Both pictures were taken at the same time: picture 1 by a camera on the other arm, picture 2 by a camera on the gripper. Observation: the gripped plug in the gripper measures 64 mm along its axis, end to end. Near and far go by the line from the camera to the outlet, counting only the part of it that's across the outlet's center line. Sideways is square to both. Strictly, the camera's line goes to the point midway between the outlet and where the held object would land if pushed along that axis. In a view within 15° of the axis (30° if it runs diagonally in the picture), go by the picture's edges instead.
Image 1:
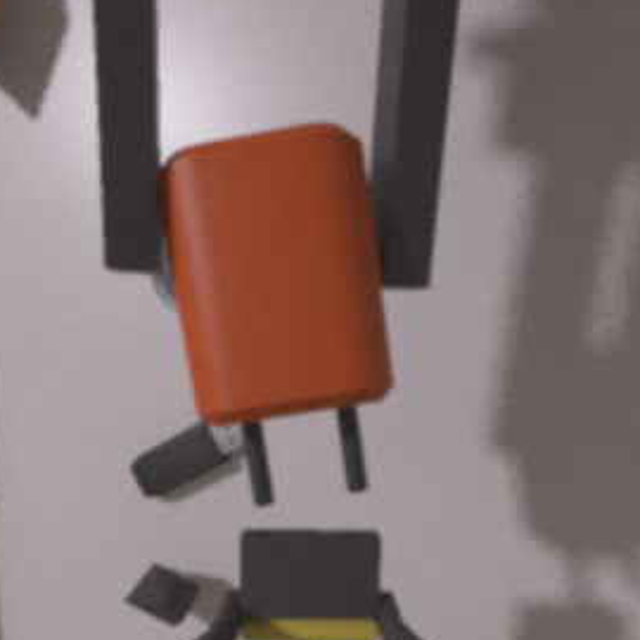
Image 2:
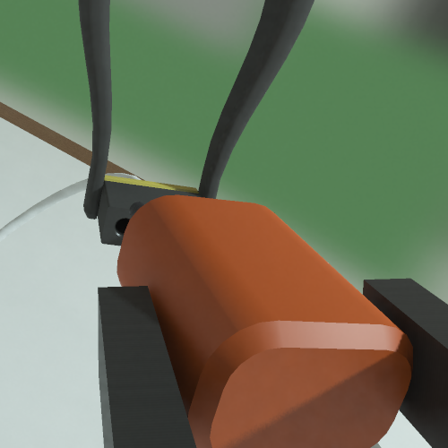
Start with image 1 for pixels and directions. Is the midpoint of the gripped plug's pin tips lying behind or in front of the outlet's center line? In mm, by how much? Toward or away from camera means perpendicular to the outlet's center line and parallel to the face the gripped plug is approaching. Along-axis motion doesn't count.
In front, 10.6 mm
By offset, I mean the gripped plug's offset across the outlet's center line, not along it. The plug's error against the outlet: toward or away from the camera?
Toward
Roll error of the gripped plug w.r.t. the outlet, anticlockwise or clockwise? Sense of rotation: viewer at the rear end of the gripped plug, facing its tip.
Clockwise
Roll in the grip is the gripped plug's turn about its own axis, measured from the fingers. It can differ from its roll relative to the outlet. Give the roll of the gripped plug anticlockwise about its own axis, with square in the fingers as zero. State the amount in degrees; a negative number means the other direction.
-12
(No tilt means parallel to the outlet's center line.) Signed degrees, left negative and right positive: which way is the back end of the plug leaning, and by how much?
-9°
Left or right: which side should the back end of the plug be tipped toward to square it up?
Right
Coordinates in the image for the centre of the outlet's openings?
(310, 533)
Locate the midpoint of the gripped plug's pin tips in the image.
(311, 498)
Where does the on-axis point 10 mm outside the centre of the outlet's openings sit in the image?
(310, 488)
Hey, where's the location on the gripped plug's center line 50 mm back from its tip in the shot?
(270, 238)
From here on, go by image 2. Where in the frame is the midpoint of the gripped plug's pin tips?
(172, 212)
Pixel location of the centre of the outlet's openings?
(158, 232)
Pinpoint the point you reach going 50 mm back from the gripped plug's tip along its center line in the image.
(268, 343)
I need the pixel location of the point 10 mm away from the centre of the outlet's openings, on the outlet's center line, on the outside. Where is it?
(164, 250)
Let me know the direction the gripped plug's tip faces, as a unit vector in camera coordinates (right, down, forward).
[-0.23, -0.32, 0.92]
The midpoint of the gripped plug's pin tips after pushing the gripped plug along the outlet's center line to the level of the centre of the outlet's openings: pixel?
(165, 197)
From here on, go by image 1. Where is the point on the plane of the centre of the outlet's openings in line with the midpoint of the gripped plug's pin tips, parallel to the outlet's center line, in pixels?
(311, 543)
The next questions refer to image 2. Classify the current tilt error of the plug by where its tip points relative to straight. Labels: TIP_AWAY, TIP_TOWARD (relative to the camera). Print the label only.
TIP_TOWARD
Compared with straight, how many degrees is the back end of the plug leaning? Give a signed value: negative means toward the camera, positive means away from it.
+5°
